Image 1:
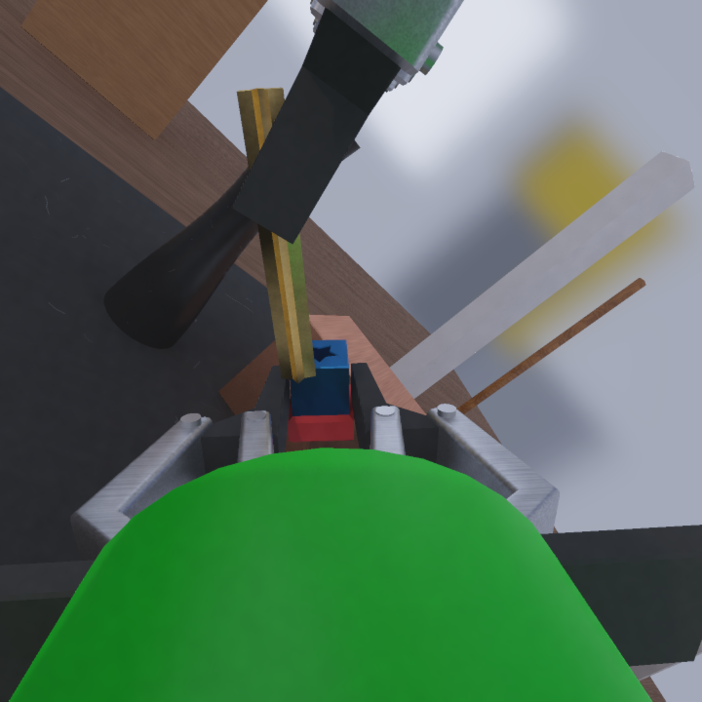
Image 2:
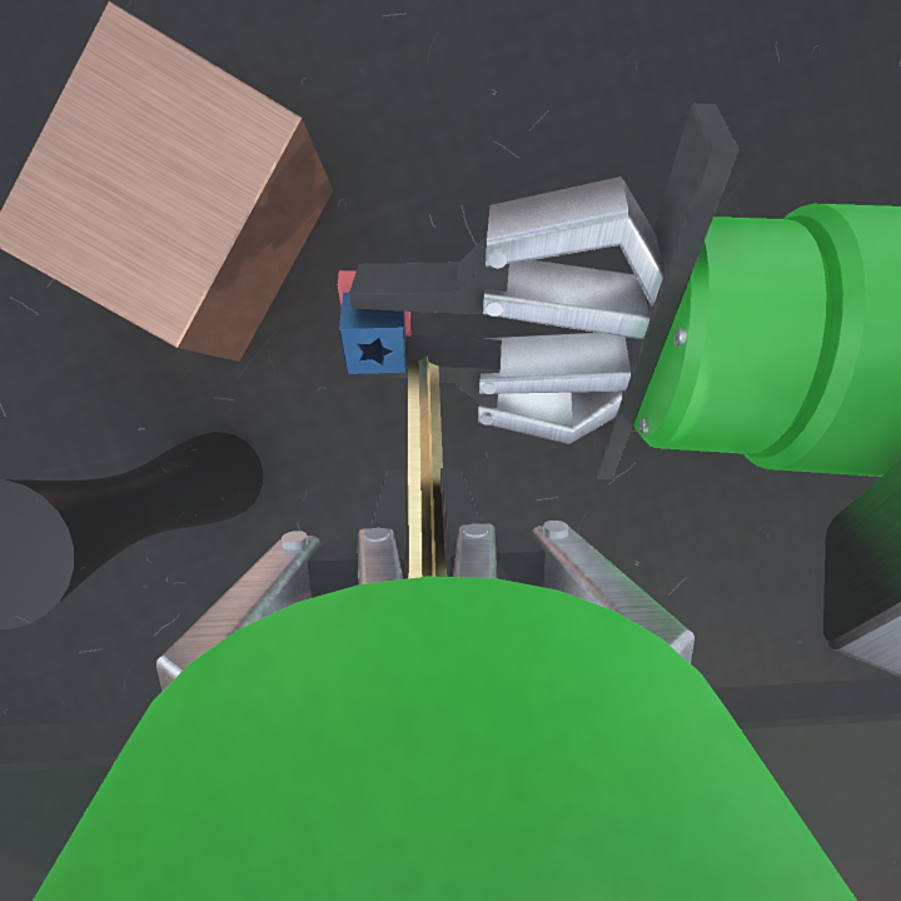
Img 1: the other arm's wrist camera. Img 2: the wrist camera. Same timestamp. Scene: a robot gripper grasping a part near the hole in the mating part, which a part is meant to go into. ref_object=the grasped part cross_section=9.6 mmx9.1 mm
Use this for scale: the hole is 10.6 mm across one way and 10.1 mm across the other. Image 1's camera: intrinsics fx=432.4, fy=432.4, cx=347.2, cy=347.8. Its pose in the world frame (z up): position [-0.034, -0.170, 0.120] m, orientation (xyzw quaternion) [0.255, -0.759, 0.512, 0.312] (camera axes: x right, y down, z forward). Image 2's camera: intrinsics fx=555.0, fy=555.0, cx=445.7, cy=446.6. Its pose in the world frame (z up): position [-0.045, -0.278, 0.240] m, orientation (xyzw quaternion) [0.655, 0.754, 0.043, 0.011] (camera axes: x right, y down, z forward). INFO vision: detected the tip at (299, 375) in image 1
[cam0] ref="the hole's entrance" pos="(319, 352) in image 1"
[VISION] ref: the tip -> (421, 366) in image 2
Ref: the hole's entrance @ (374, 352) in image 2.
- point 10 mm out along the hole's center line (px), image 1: (318, 323)
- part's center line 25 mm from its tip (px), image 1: (287, 290)
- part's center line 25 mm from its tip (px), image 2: (423, 433)
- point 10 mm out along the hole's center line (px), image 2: (373, 376)
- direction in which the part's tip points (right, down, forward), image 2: [-0.04, -0.82, 0.56]
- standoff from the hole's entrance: 0.4 mm
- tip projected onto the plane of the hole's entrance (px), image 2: (421, 365)
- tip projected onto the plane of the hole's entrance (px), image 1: (299, 376)
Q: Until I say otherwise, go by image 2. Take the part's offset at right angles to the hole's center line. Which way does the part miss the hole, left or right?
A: right
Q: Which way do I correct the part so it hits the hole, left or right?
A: left
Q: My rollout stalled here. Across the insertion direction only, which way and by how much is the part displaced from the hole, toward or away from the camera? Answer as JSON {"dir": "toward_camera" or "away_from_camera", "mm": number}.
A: {"dir": "away_from_camera", "mm": 4.7}
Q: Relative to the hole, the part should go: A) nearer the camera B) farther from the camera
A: A
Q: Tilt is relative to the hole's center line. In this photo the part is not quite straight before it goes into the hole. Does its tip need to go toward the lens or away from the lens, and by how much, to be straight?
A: Away from the lens, 4°
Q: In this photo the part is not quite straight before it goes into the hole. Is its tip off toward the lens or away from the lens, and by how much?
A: Toward the lens, 4°
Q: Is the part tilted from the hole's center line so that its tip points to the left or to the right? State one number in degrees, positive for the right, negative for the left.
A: 1
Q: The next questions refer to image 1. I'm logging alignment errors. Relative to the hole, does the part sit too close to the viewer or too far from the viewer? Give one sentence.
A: It sits too close to the viewer.
